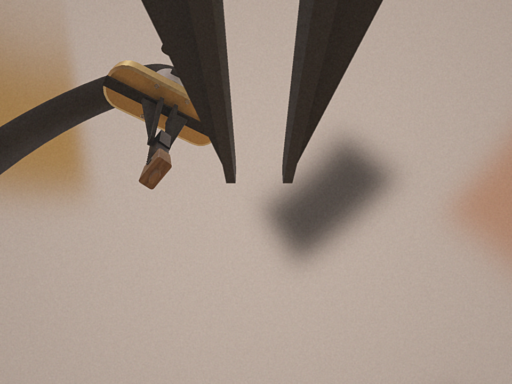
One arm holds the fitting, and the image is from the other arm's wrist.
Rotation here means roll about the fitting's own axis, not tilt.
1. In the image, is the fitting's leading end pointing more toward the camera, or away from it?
toward
